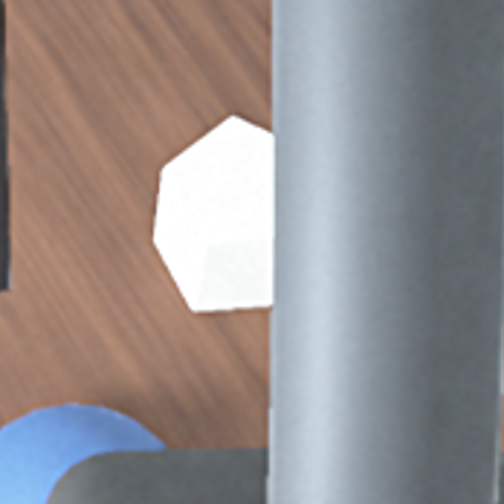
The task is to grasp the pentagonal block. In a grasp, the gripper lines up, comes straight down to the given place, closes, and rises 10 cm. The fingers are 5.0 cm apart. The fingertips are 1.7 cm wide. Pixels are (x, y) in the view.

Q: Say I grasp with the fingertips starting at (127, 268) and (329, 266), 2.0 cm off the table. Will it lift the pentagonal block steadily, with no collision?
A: Yes
